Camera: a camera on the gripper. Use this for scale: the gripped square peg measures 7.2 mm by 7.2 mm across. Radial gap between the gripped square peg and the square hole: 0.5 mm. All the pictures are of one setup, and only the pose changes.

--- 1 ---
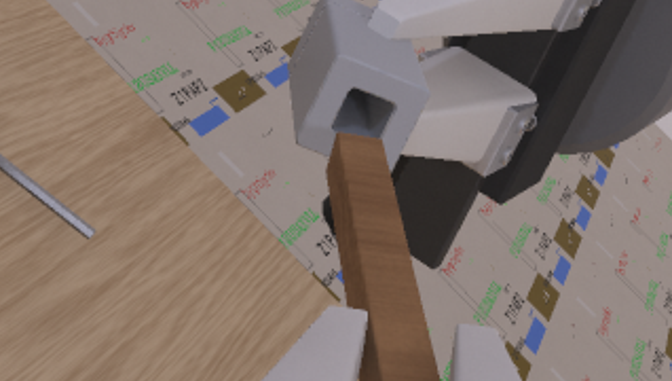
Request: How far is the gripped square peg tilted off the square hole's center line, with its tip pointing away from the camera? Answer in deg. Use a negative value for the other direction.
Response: -5.6

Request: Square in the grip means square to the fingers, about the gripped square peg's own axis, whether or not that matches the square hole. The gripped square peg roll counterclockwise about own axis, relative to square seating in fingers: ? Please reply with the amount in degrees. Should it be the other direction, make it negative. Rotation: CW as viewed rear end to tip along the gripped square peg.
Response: -8.6

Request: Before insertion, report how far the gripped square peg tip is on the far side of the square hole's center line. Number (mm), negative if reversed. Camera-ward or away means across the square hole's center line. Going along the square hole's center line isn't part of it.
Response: -2.3

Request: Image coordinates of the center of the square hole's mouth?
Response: (363, 117)

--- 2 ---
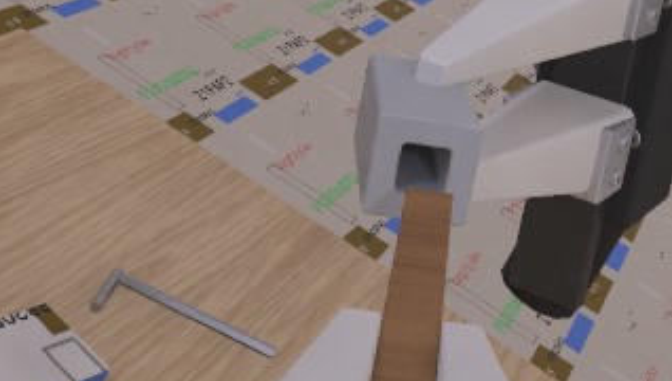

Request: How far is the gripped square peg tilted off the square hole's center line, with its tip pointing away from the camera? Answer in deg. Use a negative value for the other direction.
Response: 3.1

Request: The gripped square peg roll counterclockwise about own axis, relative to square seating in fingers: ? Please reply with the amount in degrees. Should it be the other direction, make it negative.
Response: 0.0

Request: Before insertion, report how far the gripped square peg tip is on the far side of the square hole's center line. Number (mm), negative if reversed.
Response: 2.3

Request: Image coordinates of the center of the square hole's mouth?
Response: (422, 171)

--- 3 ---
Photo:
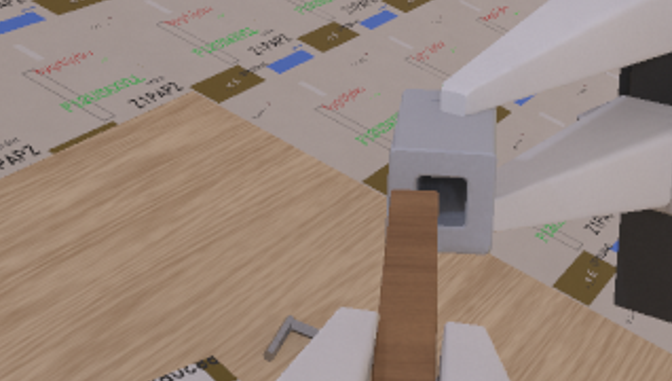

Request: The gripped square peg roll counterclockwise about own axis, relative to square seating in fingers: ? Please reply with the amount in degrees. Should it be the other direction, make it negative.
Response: 4.7

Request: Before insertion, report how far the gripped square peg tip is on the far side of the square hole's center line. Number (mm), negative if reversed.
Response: -1.6

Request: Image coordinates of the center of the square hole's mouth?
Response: (440, 202)

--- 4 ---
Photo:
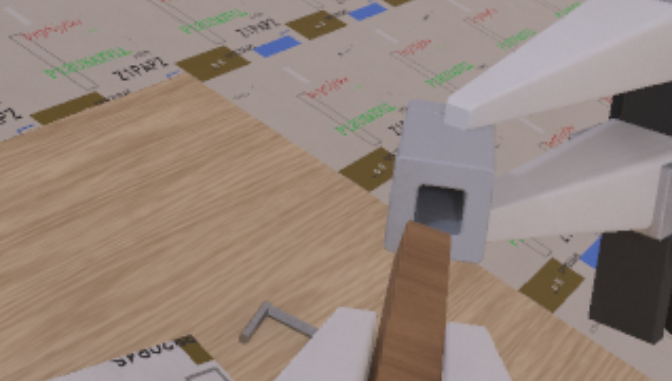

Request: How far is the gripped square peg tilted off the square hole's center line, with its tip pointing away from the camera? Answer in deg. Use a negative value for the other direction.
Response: 7.1

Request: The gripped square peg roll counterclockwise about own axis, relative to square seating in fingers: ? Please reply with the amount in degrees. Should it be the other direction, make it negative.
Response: -11.9

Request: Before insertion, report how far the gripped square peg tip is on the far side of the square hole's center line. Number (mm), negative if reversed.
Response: -2.3

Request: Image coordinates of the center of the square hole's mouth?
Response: (439, 210)

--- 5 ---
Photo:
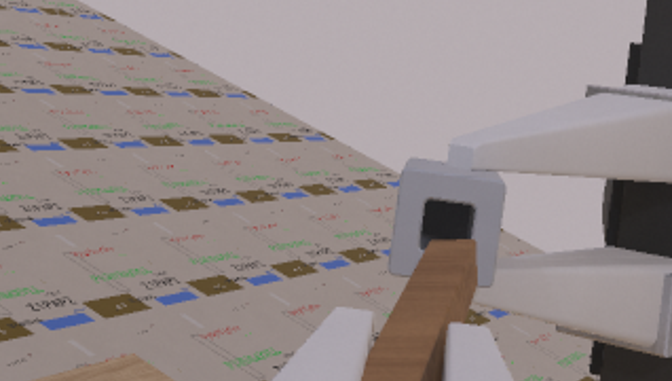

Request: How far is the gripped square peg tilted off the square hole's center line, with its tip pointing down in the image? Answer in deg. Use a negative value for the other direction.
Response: -6.3

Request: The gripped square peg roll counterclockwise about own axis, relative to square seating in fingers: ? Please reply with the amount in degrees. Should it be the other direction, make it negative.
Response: 10.0

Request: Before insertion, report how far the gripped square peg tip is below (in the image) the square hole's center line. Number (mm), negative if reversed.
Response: 4.2

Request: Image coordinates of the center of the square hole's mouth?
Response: (447, 228)
